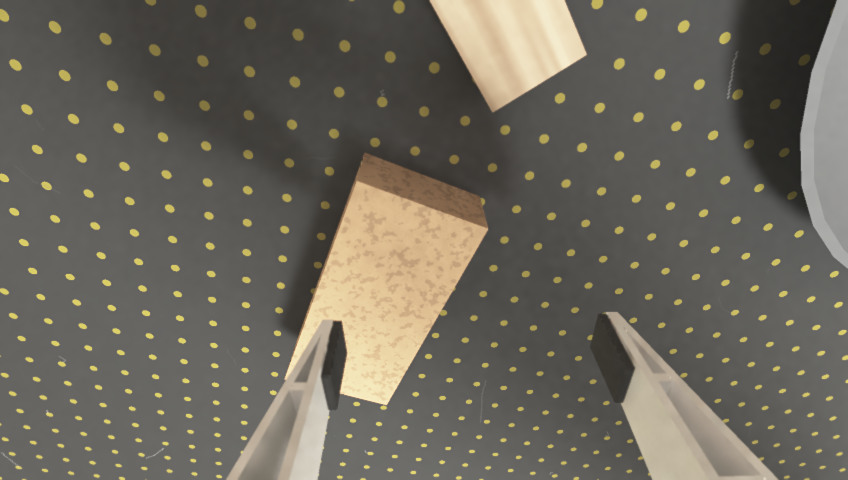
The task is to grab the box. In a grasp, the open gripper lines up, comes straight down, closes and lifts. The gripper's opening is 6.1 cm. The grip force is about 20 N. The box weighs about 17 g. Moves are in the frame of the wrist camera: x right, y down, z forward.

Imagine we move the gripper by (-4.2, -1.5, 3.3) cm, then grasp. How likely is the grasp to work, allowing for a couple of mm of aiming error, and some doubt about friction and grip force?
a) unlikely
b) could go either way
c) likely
a

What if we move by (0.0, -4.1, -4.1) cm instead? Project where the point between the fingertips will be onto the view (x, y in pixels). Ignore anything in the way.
(496, 119)

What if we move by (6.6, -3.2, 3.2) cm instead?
(665, 211)

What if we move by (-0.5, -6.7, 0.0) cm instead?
(450, 60)

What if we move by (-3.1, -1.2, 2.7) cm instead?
(359, 276)
